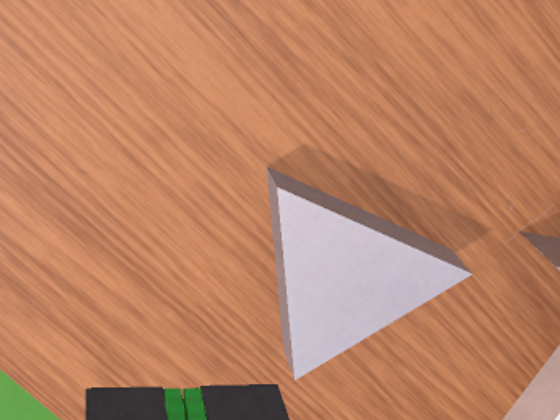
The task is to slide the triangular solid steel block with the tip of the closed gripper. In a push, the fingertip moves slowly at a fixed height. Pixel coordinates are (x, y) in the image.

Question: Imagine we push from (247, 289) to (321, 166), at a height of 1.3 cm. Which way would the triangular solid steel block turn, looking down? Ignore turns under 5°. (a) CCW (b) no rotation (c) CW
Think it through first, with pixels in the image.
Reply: In the image, it goes mostly up.
The center of mass is at (340, 270). Projected to the push's height, it's at (344, 276).
The push's line passes left of the center of mass.
Pushing up, left of the center of mass, turns it clockwise.
Answer: c
